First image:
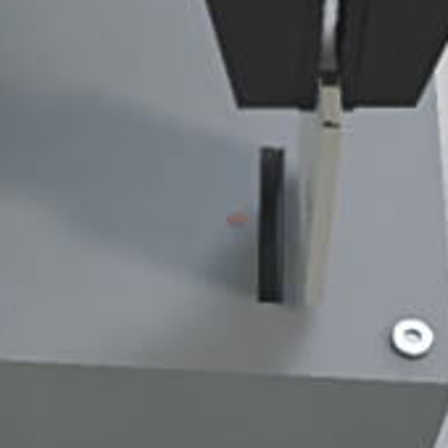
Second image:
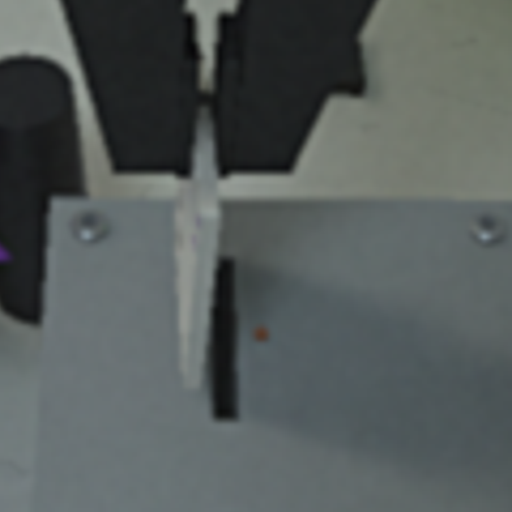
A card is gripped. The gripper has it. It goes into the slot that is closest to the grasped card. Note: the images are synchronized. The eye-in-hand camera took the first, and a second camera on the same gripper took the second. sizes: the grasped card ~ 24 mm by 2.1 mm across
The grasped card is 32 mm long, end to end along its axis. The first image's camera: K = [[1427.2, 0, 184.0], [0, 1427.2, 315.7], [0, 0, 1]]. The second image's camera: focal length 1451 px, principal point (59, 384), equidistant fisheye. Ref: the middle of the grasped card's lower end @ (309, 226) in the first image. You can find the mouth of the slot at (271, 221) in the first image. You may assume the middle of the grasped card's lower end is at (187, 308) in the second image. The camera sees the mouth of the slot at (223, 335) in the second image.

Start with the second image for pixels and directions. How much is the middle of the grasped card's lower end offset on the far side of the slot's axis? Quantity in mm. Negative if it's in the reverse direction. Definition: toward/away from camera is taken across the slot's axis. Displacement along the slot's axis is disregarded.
2
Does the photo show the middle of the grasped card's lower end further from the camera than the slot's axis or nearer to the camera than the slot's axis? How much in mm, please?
further, 2 mm
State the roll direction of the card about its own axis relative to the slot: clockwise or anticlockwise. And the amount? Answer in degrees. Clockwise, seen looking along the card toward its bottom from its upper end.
anticlockwise, 2.3°
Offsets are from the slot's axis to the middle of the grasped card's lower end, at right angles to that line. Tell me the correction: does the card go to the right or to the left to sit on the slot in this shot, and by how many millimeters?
To the right, 5 millimeters
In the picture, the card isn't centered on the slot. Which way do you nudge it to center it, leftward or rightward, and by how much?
Rightward, 5 mm
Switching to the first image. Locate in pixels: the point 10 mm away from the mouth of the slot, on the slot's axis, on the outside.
(278, 172)
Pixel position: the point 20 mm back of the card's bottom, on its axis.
(319, 120)
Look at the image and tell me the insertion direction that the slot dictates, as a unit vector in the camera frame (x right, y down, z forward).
[-0.03, 0.55, 0.83]
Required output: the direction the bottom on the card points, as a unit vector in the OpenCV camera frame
[0.01, 0.56, 0.83]
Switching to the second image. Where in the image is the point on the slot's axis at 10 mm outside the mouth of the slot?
(226, 285)
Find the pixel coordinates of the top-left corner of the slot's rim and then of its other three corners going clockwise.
(208, 257), (233, 257), (239, 419), (212, 419)
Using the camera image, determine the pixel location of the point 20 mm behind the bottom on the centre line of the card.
(196, 202)
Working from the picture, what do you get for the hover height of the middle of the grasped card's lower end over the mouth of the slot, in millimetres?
3 mm
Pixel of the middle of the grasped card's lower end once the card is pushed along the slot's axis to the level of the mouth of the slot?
(186, 320)
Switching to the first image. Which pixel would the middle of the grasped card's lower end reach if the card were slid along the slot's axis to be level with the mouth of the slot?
(307, 237)
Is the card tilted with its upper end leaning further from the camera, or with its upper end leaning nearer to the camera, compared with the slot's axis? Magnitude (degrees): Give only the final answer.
further, 0.1°
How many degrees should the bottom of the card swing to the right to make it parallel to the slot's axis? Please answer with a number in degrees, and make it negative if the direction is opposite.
-2.6
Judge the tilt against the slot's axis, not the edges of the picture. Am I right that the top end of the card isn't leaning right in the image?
Yes
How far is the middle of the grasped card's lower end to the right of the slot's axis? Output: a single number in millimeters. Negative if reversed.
5
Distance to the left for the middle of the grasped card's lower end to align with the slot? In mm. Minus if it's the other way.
5
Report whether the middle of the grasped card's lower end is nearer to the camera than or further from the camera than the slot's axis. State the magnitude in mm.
nearer, 2 mm
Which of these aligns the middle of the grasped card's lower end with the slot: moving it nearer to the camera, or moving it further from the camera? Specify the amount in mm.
further, 2 mm
